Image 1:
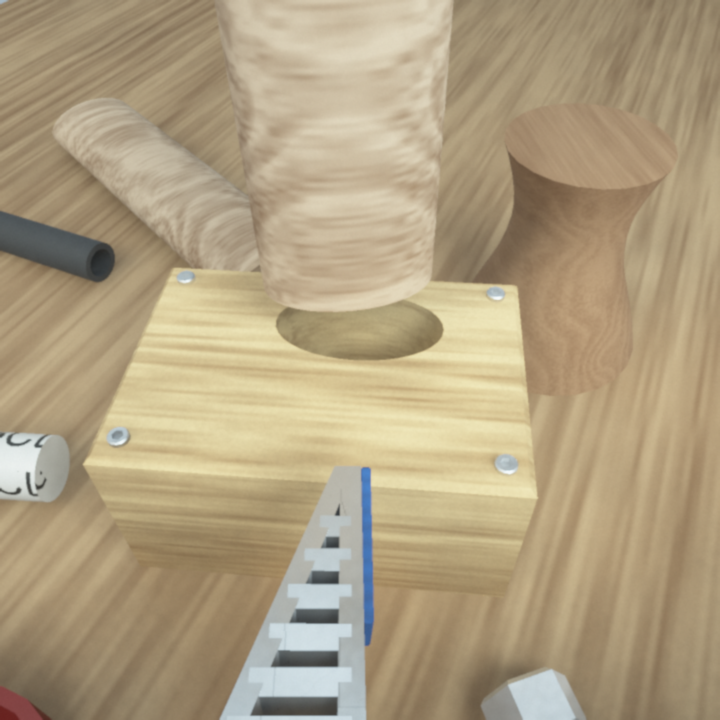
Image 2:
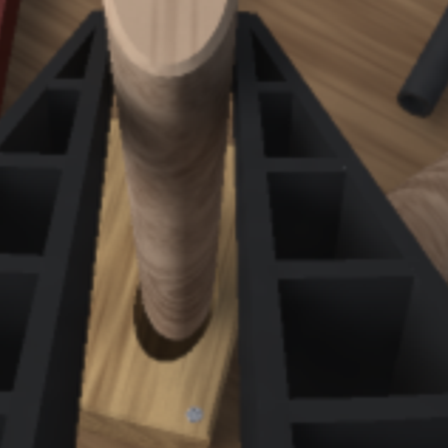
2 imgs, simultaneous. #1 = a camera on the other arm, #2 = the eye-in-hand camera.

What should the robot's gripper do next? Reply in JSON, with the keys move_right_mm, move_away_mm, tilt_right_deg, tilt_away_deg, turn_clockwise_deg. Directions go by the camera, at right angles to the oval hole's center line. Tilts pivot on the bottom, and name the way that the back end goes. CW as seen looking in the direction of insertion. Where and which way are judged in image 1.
{"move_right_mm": 2.0, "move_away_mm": 0.1, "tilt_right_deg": 0, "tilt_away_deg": 2, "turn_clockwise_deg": 12}

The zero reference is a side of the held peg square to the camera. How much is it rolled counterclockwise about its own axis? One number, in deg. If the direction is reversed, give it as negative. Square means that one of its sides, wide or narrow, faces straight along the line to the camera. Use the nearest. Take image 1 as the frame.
5
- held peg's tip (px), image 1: x=348, y=283
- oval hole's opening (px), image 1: x=359, y=325
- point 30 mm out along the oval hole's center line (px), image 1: x=356, y=211
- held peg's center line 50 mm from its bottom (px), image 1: x=337, y=38
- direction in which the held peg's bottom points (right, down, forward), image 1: [0.02, 0.66, 0.75]
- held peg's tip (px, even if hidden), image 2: x=177, y=275
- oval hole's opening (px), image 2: x=176, y=296
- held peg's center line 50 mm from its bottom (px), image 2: x=176, y=202
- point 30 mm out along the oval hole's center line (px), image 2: x=179, y=261
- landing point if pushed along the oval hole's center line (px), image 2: x=176, y=289
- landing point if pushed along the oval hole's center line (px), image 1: x=350, y=325

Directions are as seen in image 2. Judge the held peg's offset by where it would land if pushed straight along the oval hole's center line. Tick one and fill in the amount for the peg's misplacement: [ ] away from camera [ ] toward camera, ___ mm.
Away from camera, 2.0 mm
